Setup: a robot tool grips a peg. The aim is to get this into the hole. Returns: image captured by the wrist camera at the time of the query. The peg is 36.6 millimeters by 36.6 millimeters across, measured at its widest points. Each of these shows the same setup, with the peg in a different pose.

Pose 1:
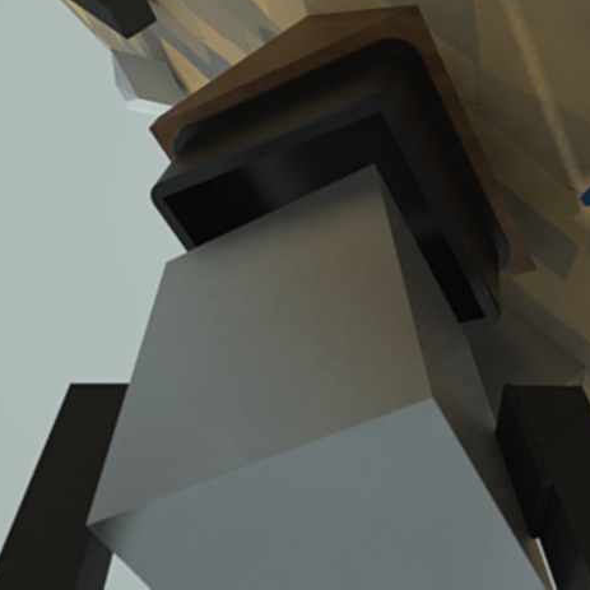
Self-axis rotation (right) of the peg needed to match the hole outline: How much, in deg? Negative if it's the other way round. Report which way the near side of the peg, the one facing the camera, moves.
0
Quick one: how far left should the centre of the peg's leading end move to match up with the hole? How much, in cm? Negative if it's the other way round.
0.2
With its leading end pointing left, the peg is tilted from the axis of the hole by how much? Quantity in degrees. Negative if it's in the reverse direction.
11
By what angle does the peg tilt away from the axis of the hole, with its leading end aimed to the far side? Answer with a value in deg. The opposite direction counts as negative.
8
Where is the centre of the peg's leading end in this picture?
(320, 300)
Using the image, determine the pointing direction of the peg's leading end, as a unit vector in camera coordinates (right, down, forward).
[0.03, -0.47, 0.88]

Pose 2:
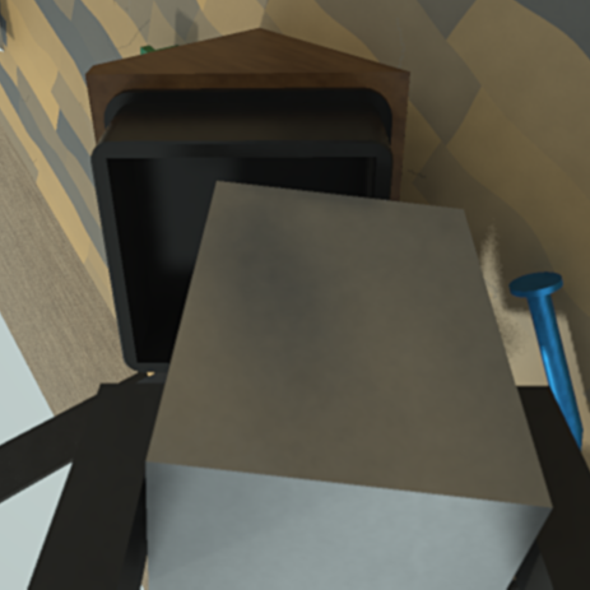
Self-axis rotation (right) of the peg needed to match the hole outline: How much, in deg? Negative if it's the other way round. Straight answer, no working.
-7
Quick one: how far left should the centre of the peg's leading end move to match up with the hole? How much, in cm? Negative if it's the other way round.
1.3
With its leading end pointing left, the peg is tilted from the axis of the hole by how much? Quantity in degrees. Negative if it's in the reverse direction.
-2
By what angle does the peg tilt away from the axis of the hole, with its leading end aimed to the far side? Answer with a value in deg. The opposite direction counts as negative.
-5
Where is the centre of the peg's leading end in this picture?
(323, 288)
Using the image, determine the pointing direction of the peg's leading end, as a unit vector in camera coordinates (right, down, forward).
[0.06, -0.56, 0.83]

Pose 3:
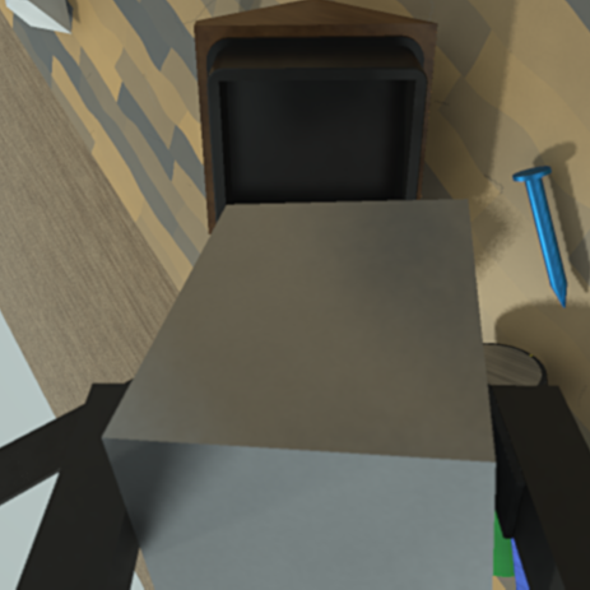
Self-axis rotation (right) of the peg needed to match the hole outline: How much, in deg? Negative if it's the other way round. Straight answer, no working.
7
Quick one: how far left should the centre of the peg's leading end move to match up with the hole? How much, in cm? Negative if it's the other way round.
0.4
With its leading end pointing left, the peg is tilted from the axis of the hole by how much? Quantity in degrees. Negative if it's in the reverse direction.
-10
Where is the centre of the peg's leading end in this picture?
(352, 300)
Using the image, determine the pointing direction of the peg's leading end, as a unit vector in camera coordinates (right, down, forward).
[0.20, -0.48, 0.86]

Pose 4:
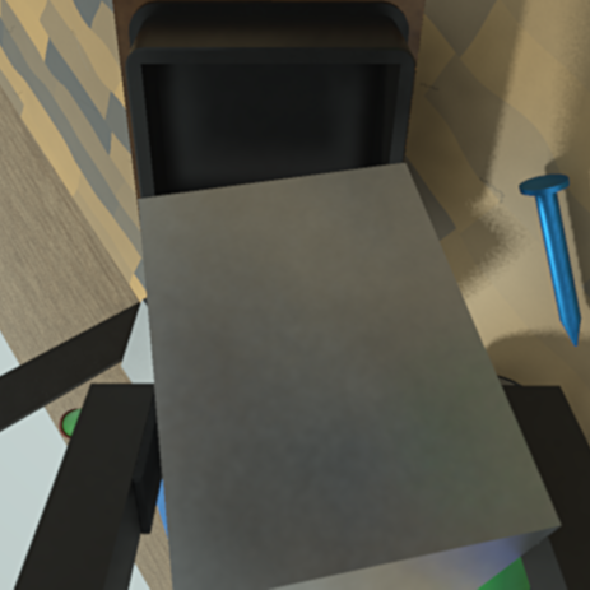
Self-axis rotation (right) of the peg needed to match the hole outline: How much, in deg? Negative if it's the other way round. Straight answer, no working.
1
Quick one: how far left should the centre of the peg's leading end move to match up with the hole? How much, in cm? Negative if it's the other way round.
0.0
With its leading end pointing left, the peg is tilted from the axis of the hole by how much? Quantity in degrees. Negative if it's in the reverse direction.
9
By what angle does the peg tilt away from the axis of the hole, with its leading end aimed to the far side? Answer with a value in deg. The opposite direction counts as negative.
-18
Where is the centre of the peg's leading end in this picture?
(273, 258)
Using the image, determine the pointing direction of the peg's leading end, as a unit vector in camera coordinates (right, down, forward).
[-0.19, -0.76, 0.62]
